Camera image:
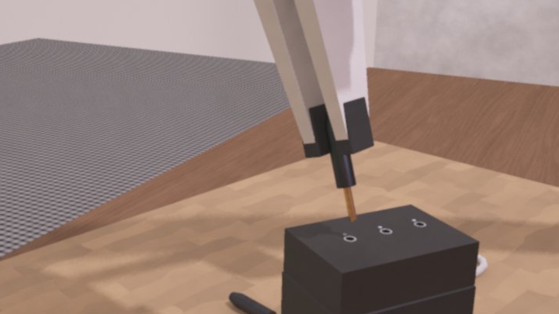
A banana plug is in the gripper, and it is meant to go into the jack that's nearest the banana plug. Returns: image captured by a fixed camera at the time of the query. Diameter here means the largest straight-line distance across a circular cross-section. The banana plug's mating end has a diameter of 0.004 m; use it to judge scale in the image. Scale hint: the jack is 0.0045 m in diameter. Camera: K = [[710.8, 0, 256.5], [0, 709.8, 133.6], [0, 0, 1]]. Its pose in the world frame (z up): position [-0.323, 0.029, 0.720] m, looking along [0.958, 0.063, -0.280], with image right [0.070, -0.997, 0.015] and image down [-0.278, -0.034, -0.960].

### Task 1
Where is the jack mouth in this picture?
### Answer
x=350, y=238
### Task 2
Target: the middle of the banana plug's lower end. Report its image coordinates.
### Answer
x=353, y=220
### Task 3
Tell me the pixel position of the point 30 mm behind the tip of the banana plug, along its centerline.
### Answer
x=341, y=162
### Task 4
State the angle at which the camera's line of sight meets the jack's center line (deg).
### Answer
66 degrees
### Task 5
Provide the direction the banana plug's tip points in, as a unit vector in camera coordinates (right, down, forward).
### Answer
[0.20, 0.98, 0.09]
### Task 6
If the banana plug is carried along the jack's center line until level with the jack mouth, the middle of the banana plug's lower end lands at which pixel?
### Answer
x=352, y=236
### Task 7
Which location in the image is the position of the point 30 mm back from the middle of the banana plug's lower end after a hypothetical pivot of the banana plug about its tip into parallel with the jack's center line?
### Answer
x=356, y=164
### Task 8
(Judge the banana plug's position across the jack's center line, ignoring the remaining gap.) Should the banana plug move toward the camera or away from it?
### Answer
toward
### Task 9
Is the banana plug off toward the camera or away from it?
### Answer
away
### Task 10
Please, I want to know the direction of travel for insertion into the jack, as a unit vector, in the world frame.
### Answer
[0.00, 0.00, -1.00]
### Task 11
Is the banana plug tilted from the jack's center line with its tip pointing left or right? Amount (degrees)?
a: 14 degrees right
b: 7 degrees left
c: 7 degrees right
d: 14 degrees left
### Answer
a
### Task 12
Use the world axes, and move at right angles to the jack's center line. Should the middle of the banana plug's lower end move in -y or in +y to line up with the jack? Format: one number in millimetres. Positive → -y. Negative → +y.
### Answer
-1.4
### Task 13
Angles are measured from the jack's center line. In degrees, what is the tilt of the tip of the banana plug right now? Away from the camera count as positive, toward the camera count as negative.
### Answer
-9°
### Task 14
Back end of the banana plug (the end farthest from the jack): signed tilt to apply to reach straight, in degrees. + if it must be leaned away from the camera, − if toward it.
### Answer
-9°
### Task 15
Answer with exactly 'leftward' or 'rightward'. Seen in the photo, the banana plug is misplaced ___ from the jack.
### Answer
rightward
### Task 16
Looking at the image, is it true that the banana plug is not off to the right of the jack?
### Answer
No
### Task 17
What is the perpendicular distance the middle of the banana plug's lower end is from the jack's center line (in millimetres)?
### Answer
2.8 mm
